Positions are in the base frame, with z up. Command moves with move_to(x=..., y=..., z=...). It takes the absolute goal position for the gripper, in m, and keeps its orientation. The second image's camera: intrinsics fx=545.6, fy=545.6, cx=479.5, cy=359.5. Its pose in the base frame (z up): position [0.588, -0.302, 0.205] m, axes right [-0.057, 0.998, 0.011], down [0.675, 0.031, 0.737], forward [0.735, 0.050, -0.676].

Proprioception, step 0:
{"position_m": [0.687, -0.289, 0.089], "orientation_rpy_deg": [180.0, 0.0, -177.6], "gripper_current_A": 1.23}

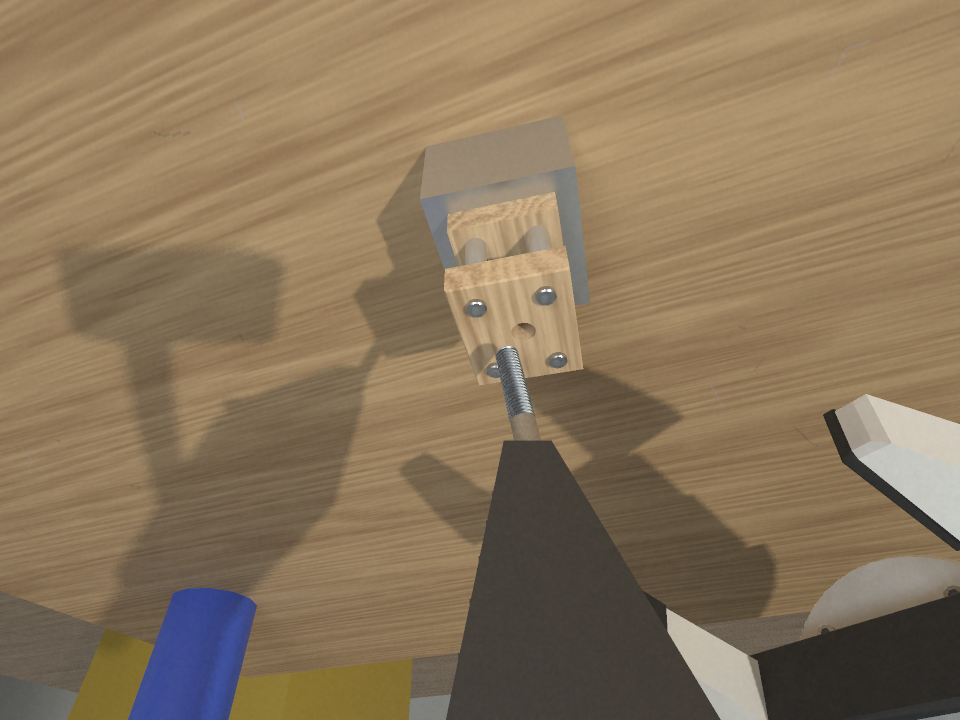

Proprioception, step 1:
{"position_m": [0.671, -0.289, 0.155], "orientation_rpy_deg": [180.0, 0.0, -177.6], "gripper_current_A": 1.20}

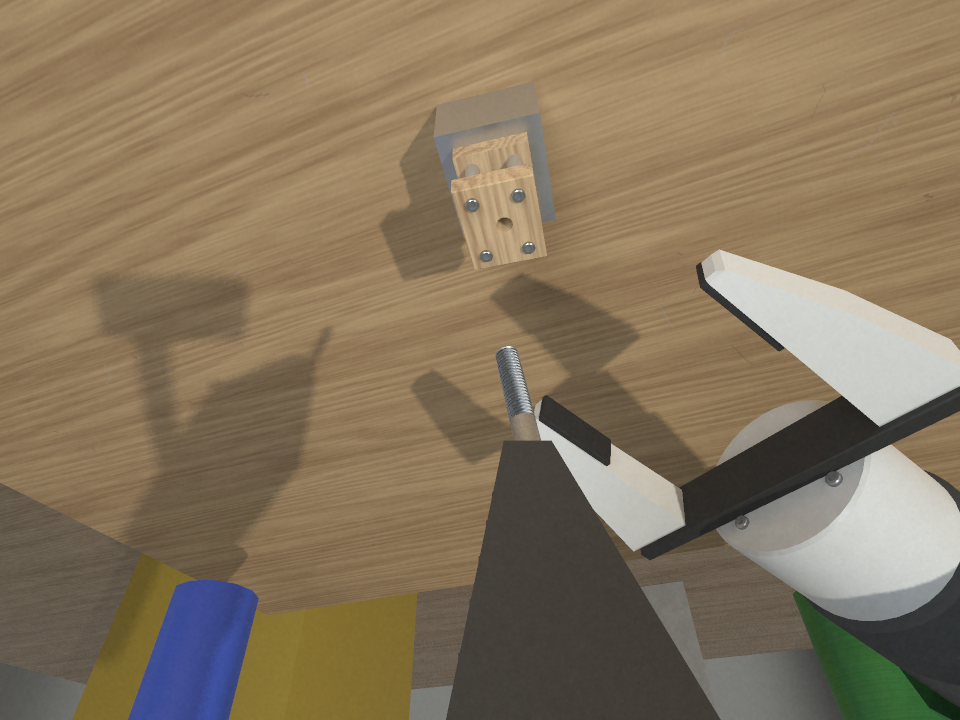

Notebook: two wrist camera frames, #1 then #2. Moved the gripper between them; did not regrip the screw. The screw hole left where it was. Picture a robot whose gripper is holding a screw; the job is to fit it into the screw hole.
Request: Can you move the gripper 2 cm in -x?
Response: move_to(x=0.651, y=-0.289, z=0.155)
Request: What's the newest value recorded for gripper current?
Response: 1.20 A
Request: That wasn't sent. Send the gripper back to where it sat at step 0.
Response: move_to(x=0.687, y=-0.289, z=0.089)
